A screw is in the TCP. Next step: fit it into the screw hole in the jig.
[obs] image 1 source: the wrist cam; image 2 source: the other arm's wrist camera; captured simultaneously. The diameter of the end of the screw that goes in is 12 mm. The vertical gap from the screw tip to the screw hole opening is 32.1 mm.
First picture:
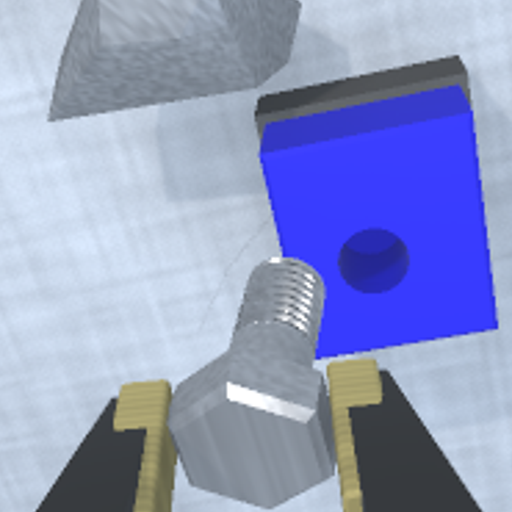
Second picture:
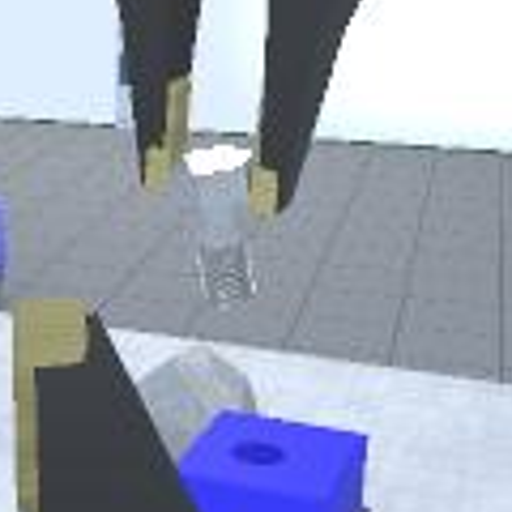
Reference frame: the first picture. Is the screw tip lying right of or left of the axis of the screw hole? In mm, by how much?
Left, 14.2 mm
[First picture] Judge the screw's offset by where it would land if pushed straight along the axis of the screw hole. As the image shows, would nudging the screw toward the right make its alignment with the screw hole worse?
No
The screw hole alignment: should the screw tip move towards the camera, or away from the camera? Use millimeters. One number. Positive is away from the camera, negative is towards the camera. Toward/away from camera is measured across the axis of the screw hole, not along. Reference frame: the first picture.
+10.0
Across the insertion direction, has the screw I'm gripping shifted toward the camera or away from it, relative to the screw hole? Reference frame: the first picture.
It has shifted toward the camera.
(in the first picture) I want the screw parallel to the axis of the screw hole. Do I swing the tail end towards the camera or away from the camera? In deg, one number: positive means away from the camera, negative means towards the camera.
-10
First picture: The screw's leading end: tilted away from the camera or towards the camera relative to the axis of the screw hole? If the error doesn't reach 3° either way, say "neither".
Towards
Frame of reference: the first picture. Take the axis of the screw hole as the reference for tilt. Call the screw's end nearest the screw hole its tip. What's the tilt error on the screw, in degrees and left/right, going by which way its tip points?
6° right
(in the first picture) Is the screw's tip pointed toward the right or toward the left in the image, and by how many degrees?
Toward the right, 6°
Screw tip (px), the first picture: (286, 288)
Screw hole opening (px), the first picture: (373, 261)
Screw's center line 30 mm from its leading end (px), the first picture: (254, 428)
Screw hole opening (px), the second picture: (258, 453)
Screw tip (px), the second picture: (230, 300)
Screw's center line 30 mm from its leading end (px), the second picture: (214, 180)
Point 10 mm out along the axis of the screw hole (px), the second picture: (260, 413)
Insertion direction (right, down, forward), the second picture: [-0.01, 0.95, 0.30]
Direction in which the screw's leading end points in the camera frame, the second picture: [0.17, 0.91, 0.38]
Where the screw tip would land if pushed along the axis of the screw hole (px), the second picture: (223, 425)
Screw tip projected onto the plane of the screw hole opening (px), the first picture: (293, 211)
